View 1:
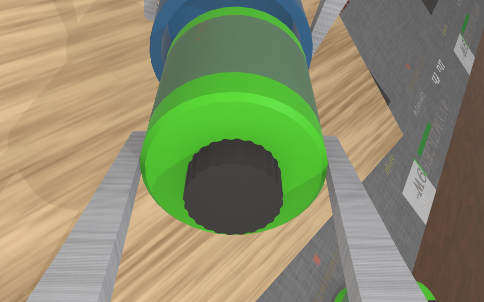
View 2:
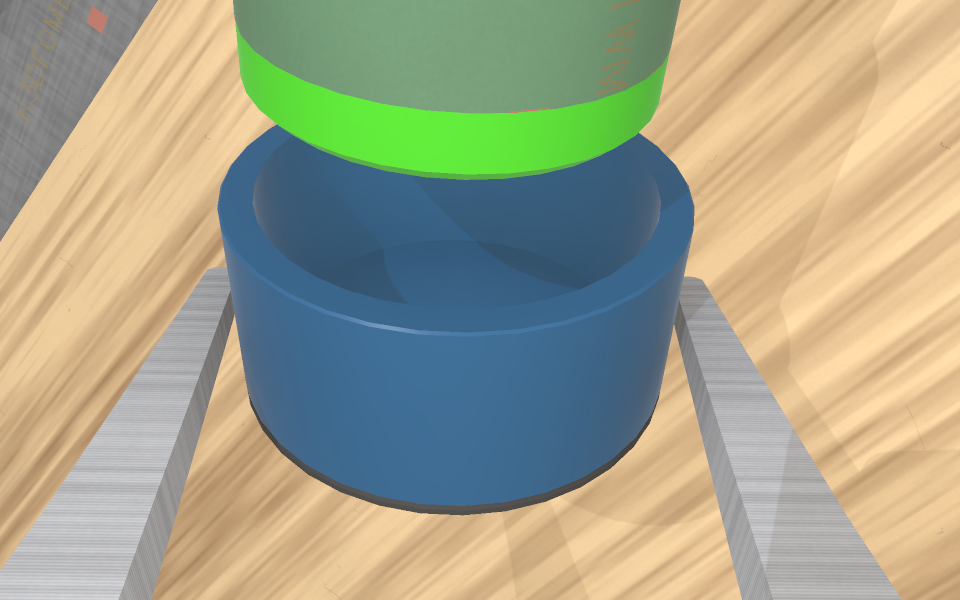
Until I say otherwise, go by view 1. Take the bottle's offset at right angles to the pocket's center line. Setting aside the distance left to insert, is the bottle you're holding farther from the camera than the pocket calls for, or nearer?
Nearer
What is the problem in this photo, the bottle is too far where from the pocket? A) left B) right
B
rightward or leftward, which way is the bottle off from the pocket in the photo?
rightward
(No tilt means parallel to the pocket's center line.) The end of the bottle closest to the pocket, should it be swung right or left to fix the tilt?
It should be swung left.
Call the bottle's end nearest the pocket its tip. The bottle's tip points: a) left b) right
b
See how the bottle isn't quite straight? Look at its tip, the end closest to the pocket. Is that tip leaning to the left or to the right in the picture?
Right
